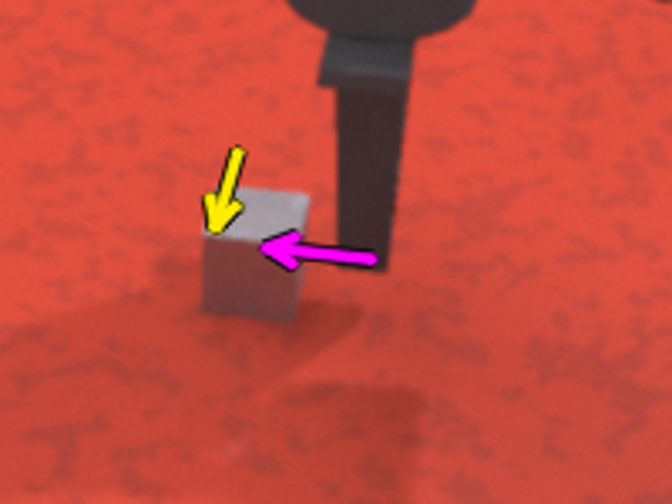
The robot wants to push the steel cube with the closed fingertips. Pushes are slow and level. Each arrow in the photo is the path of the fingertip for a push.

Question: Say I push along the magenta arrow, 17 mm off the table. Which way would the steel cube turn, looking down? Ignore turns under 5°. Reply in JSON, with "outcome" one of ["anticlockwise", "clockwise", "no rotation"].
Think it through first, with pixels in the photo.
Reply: The push goes from [371, 259] to [267, 247].
In the photo, it goes mostly left.
The center of mass is at [255, 253]. Projected to the push's height, it's at [255, 246].
The push's line passes through the center of mass.
Pushing left, through the center of mass, slides it with almost no turn.
Answer: {"outcome": "no rotation"}
